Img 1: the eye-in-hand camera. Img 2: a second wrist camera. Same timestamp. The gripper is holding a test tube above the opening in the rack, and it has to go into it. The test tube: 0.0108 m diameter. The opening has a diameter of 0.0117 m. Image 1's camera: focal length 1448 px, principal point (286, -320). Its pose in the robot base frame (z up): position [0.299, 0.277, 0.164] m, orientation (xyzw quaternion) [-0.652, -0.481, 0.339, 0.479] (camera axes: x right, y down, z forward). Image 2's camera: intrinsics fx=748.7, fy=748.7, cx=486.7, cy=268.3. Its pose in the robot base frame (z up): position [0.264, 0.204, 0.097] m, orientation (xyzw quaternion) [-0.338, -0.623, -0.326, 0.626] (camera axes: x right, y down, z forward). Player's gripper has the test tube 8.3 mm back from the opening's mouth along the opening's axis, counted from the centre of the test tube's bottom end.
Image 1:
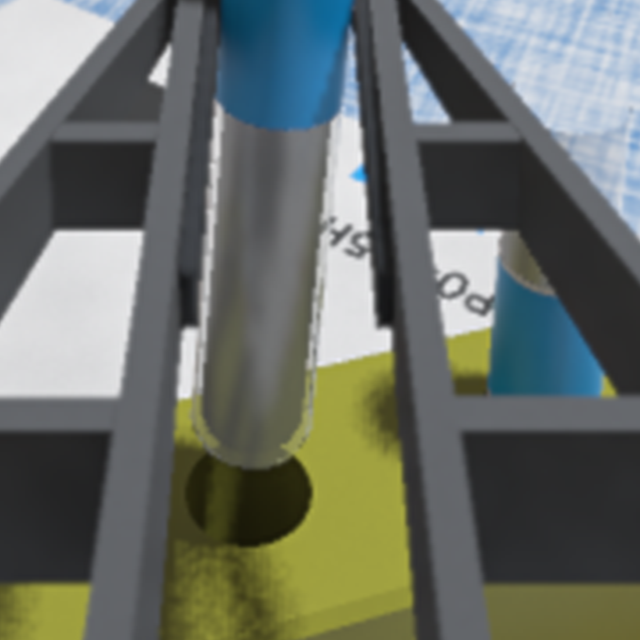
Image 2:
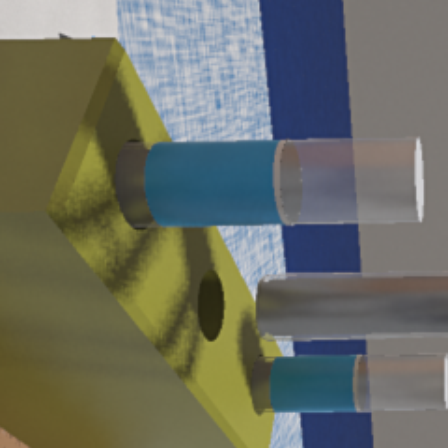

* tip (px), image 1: (250, 426)
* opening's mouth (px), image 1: (248, 491)
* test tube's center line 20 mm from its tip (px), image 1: (267, 230)
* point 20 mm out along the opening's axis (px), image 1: (251, 314)
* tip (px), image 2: (262, 307)
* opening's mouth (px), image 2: (211, 305)
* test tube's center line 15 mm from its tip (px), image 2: (356, 305)
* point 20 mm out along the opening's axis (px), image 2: (335, 303)
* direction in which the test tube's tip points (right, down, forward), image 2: [-1.00, 0.02, -0.09]
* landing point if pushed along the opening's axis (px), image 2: (210, 308)
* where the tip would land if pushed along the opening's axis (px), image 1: (249, 497)
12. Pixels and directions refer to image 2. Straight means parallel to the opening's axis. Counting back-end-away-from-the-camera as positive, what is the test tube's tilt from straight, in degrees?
6 degrees
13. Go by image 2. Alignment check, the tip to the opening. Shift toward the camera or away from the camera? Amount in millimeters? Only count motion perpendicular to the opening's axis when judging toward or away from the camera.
1 mm away
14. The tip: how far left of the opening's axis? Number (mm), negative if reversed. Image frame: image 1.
0
